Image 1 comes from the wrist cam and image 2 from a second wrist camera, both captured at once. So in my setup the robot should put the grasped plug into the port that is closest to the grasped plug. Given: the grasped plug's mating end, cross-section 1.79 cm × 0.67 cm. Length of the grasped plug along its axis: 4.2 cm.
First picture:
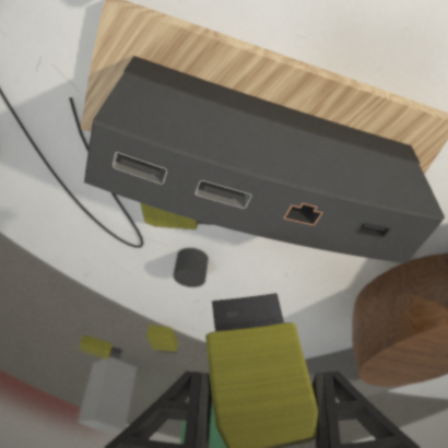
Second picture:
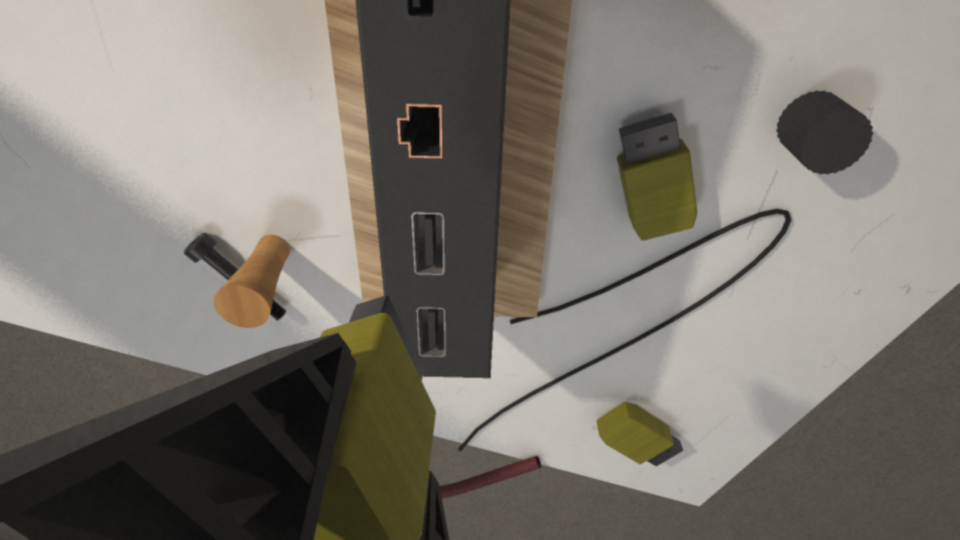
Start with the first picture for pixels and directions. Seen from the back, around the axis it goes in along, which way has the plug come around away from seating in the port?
Counterclockwise

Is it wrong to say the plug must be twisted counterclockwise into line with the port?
Yes

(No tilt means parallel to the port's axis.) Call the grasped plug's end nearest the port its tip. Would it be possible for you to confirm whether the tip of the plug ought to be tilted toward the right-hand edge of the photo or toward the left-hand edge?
It ought to be tilted toward the right-hand edge.

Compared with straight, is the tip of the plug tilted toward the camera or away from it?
The tip is tilted 3° toward the camera.

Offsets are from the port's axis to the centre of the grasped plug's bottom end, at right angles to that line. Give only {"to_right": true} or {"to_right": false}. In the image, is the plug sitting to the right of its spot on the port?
{"to_right": true}

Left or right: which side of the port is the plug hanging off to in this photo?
right
